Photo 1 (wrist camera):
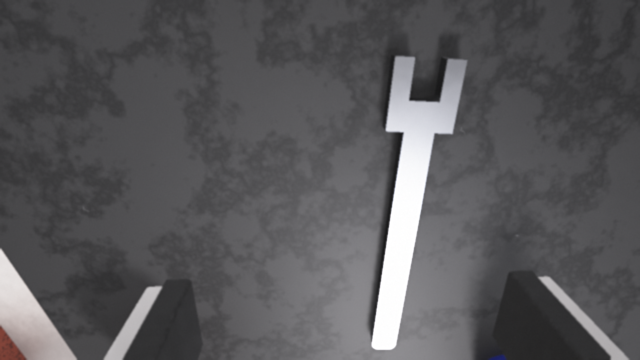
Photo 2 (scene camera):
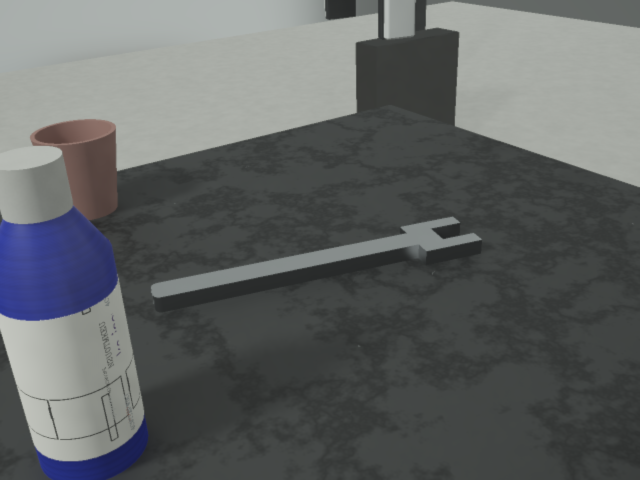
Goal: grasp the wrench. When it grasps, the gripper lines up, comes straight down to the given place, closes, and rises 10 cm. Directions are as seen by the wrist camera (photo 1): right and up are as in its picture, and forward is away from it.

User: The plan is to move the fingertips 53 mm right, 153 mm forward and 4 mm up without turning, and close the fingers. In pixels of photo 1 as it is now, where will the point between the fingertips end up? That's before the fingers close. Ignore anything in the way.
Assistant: (407, 224)

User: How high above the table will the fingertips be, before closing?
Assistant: 14 mm

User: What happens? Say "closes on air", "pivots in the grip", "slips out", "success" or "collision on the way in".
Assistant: closes on air

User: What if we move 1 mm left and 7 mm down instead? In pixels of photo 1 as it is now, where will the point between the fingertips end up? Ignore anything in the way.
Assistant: (348, 334)

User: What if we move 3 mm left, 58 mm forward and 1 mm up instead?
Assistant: (332, 257)

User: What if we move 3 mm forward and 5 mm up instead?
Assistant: (349, 287)
